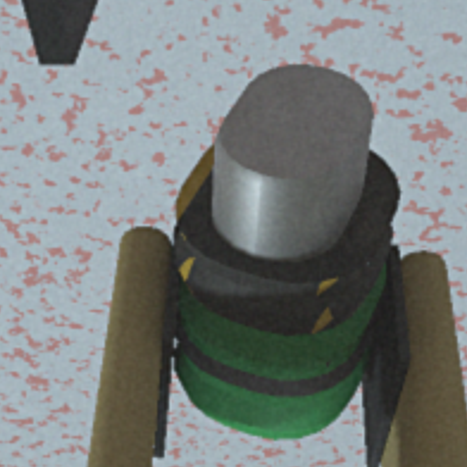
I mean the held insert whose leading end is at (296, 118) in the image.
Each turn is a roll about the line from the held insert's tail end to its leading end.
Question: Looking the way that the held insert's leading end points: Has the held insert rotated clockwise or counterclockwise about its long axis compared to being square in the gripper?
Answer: counterclockwise
